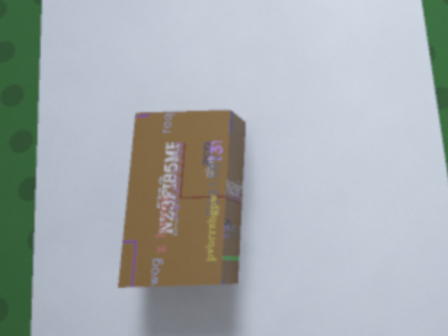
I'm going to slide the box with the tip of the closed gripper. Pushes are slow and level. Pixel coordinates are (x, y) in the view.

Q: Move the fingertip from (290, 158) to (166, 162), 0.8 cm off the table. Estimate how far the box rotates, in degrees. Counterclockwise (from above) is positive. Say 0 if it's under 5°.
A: 36
